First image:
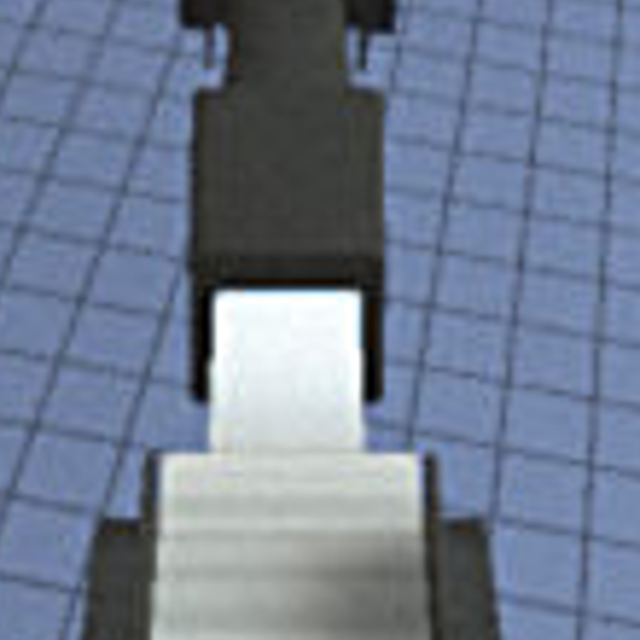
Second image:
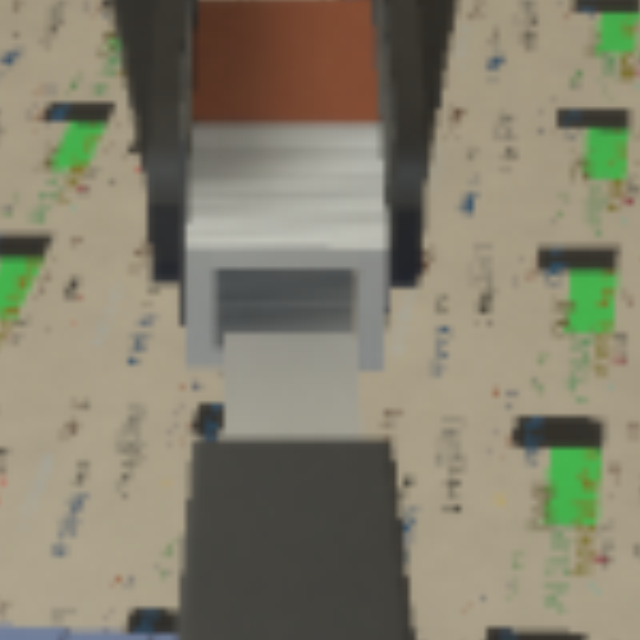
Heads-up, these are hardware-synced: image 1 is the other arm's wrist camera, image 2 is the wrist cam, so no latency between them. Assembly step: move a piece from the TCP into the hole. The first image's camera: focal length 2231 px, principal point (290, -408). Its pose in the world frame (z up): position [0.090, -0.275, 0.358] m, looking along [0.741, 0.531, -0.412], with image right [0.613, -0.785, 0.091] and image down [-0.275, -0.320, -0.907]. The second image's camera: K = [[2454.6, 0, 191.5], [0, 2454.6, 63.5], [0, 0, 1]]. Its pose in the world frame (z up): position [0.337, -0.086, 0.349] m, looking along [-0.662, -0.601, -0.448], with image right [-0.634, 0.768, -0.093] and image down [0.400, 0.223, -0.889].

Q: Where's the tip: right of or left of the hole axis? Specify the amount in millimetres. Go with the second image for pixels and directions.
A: 0 mm
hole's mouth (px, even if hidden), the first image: (290, 532)
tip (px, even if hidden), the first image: (286, 493)
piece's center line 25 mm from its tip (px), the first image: (287, 287)
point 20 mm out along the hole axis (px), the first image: (290, 353)
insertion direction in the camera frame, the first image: [0.00, 0.34, -0.94]
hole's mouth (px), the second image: (285, 309)
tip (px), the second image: (289, 364)
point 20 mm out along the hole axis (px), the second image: (287, 453)
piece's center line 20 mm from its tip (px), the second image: (291, 516)
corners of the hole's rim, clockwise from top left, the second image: (213, 268), (360, 270), (357, 350), (213, 348)
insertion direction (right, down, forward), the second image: [0.03, -0.53, 0.85]
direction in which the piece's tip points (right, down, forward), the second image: [0.03, -0.53, 0.85]
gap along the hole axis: 6 mm
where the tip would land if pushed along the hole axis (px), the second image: (289, 324)
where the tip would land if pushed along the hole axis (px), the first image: (286, 550)
